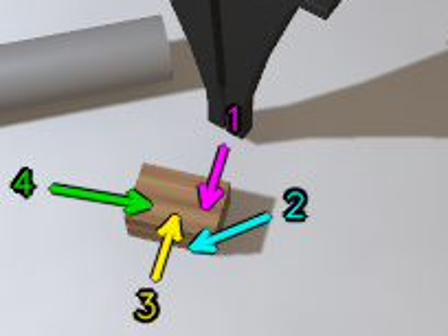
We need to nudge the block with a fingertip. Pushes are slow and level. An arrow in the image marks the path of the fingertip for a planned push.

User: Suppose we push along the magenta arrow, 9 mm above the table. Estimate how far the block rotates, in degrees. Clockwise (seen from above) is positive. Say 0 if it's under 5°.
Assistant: 24
